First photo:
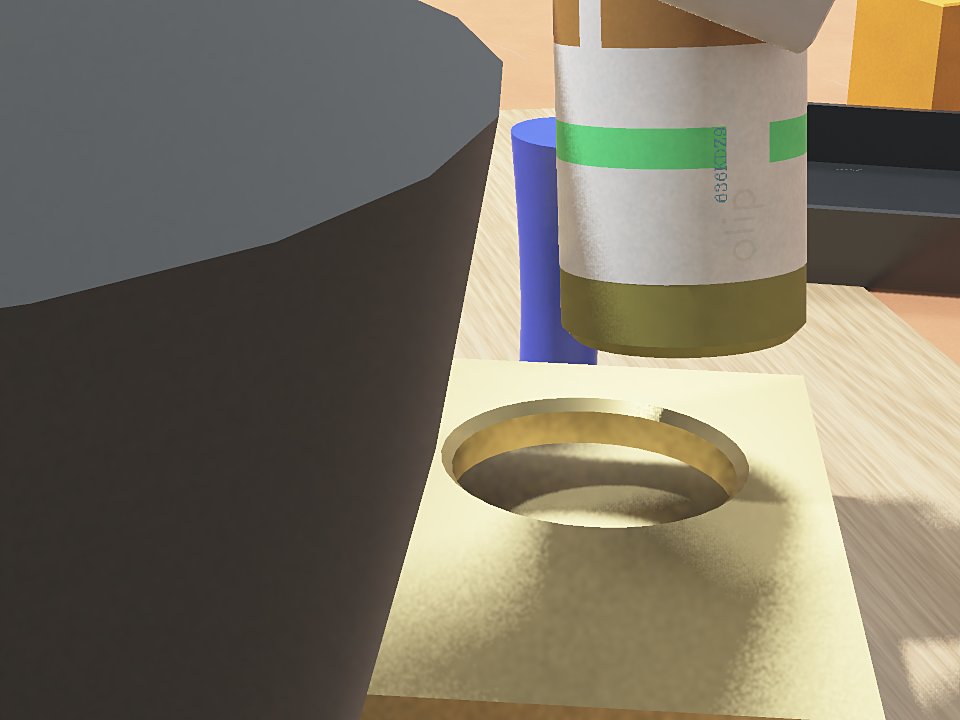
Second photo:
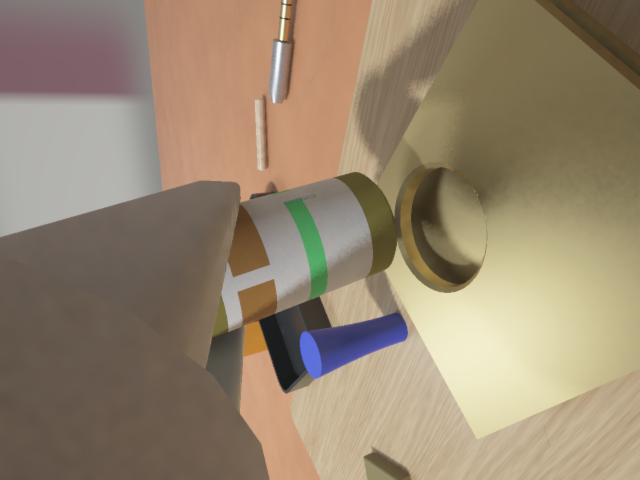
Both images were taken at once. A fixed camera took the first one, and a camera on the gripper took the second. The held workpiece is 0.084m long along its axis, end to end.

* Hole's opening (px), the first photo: [594, 457]
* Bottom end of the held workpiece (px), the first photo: [683, 333]
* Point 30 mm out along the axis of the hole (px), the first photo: [605, 264]
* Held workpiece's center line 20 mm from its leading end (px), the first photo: [681, 198]
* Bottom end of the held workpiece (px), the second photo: [370, 220]
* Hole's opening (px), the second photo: [434, 228]
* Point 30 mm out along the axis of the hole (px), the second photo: [362, 241]
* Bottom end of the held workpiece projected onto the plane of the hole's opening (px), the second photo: [409, 214]
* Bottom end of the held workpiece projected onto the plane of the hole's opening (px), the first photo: [675, 442]

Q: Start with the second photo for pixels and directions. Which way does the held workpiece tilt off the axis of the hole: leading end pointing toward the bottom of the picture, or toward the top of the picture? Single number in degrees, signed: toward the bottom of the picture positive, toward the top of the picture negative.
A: -8

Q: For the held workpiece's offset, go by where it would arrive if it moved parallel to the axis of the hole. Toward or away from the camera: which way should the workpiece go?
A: Toward the camera

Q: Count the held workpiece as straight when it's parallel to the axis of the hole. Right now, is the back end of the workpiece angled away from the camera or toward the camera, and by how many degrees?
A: Away from the camera, 5 degrees
